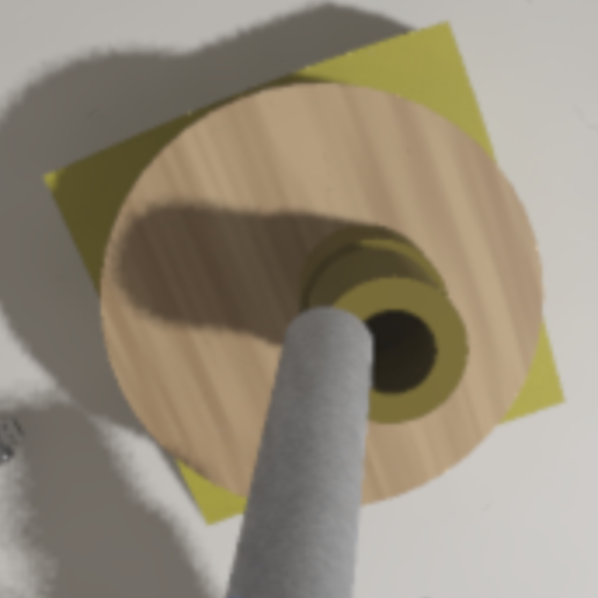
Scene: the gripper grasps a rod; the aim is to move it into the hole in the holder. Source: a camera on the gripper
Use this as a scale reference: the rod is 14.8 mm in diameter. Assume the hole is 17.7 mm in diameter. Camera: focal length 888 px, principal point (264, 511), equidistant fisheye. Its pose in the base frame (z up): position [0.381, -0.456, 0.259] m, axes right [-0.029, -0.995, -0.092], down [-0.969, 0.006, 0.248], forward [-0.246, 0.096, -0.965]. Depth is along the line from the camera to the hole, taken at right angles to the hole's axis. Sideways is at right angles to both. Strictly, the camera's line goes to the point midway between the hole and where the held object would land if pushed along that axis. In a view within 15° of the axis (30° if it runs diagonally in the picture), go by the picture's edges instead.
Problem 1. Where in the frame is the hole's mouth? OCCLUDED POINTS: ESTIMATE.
(392, 352)

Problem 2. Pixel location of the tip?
(328, 342)

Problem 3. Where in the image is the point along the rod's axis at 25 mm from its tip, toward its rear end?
(314, 431)

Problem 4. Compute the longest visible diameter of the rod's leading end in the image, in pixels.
74

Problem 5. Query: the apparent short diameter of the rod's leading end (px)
62

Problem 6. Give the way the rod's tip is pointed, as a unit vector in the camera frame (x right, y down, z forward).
[0.13, -0.66, 0.73]

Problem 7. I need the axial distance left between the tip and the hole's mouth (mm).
22

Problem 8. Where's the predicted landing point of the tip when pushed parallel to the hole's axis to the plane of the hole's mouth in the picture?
(320, 308)

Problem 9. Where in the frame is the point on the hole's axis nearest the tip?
(410, 392)

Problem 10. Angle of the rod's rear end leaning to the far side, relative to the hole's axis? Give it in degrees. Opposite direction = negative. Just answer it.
11

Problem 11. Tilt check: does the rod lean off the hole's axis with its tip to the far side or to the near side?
near side

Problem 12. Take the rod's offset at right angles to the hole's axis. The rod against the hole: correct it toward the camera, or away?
away

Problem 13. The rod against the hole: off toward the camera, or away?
toward the camera

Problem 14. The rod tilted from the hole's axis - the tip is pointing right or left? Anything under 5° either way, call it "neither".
right

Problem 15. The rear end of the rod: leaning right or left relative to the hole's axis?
left

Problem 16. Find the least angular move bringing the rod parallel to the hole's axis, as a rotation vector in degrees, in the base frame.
[8, 14, 3]

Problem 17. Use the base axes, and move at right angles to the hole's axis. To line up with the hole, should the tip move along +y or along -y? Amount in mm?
14 mm -y

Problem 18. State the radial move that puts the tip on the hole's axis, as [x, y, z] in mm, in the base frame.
[-8.9, -13.9, -3.4]

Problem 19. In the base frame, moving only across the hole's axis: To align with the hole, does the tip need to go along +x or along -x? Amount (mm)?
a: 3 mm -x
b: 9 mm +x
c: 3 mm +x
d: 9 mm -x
d

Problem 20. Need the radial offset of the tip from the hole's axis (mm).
17
